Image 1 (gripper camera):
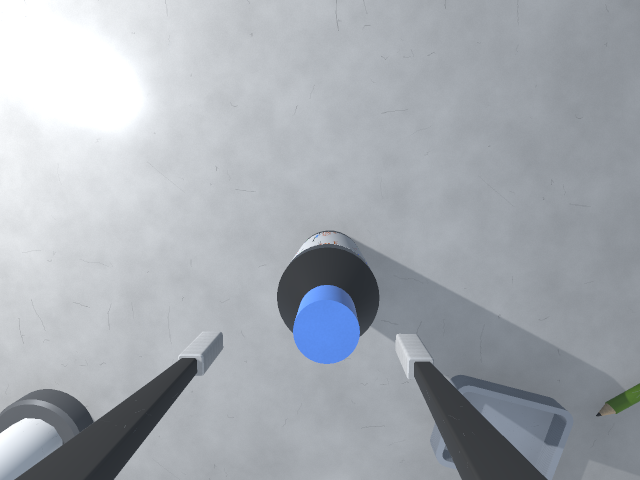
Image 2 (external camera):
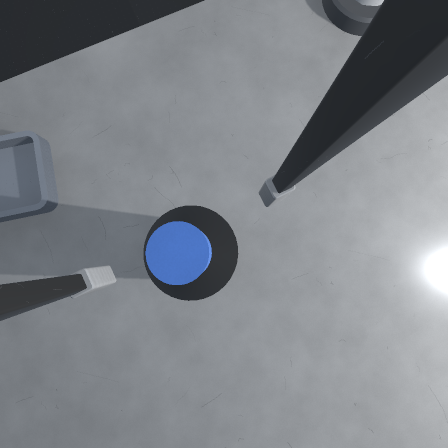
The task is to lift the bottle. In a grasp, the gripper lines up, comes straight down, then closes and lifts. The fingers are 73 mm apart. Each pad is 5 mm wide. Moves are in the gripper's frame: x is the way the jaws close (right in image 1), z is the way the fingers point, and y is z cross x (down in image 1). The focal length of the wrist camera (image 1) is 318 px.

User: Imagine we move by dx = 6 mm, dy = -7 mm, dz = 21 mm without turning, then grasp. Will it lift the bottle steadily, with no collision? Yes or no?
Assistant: Yes
